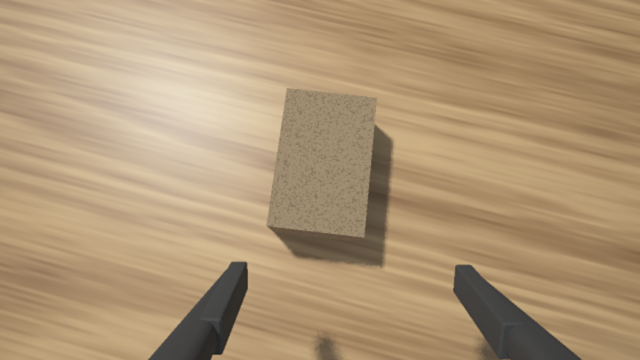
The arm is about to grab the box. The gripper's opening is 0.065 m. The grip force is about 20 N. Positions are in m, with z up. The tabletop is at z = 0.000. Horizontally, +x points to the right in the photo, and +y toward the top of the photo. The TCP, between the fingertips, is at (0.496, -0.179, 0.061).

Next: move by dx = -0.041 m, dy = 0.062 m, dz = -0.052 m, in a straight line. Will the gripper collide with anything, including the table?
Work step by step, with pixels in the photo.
Path of the gripper's tip: (350, 276) to (255, 141)
Height above the table: 0.061 m to 0.009 m
After 0.060 m, a finger hits the box at (366, 187).
Answer: Yes.
